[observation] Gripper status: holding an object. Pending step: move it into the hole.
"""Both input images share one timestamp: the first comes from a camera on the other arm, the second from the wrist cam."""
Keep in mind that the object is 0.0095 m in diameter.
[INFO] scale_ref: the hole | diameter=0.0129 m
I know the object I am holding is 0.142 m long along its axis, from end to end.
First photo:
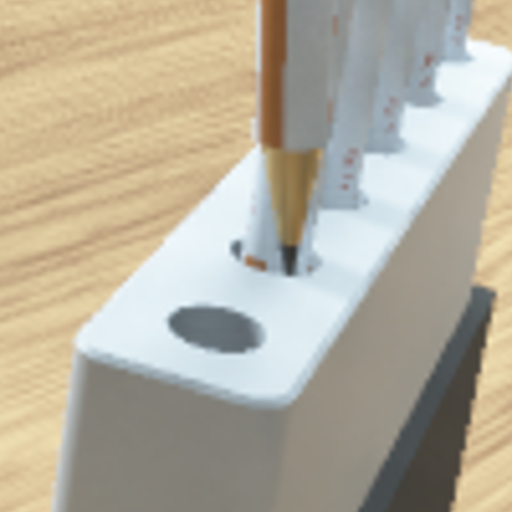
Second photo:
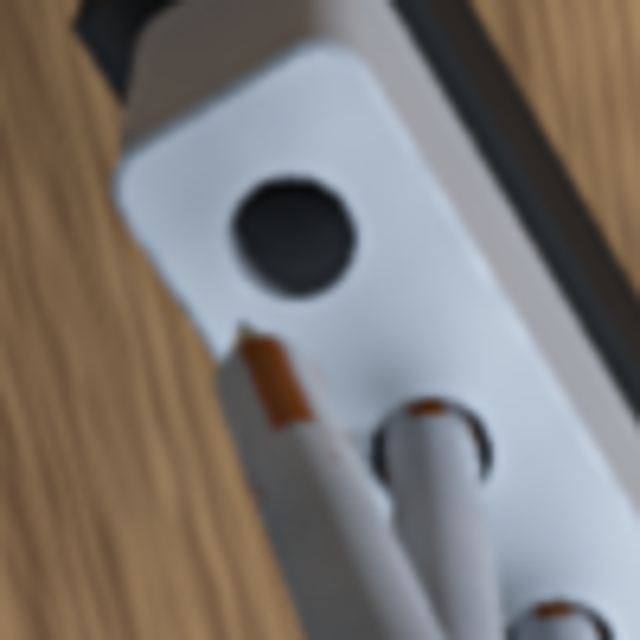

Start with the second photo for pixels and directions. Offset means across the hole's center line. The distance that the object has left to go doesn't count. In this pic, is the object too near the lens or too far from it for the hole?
Too far
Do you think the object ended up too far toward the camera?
No
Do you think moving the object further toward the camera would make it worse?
No
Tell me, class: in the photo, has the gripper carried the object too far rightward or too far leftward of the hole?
It has carried it too far leftward.
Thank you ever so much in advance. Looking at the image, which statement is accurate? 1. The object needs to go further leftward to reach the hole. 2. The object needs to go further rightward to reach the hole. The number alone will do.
2
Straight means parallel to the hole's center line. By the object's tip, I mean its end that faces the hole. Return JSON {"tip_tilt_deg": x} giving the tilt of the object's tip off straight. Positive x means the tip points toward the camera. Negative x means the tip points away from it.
{"tip_tilt_deg": -3}
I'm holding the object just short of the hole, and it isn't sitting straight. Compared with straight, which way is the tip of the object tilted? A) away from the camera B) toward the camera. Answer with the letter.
A
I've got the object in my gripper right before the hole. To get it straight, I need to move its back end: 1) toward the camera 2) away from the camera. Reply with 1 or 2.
2
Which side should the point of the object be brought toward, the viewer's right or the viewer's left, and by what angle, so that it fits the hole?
The viewer's right, 8°
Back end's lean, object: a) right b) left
a
